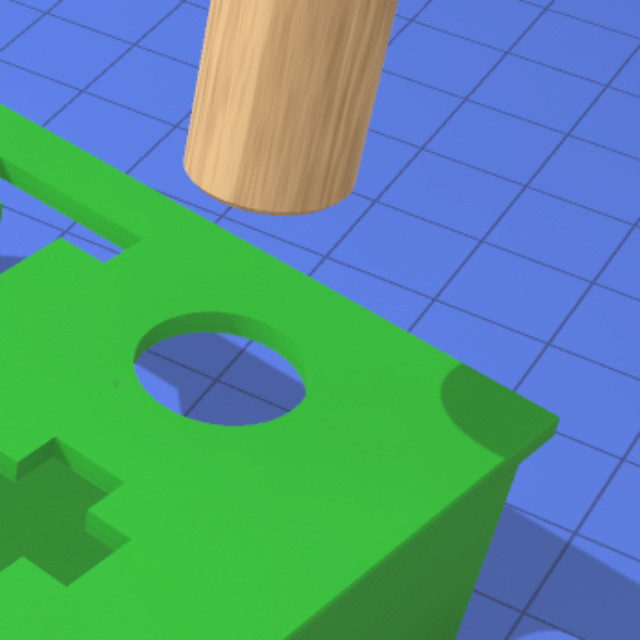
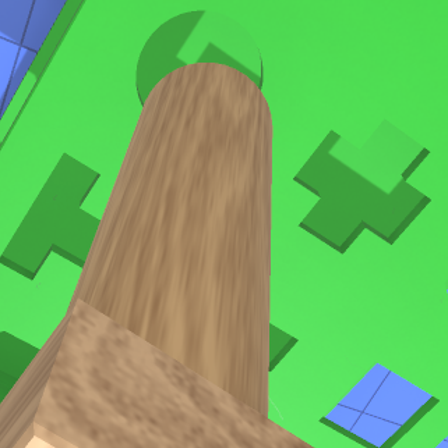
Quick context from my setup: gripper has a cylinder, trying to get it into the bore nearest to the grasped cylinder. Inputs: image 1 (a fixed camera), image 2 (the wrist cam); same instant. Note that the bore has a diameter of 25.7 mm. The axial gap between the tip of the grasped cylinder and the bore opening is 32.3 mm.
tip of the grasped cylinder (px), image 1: [267, 178]
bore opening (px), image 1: [222, 367]
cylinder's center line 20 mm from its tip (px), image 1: [296, 35]
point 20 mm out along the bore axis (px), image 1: [244, 254]
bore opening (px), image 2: [199, 78]
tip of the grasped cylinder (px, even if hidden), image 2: [206, 128]
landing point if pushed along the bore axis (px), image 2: [196, 73]
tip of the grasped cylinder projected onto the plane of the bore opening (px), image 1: [228, 365]

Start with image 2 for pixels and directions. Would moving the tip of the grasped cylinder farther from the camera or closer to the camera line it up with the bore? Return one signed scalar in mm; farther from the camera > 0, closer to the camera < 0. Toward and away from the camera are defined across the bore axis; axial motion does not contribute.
1.0

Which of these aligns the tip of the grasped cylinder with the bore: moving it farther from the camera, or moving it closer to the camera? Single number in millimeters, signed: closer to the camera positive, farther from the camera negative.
-1.0

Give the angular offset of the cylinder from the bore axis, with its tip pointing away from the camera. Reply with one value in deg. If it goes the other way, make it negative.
1.4

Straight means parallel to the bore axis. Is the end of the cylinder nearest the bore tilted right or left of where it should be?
right

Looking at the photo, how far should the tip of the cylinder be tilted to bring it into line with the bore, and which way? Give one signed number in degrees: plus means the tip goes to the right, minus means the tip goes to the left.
-6.8°

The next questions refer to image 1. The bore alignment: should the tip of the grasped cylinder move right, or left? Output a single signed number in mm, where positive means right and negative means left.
-0.9
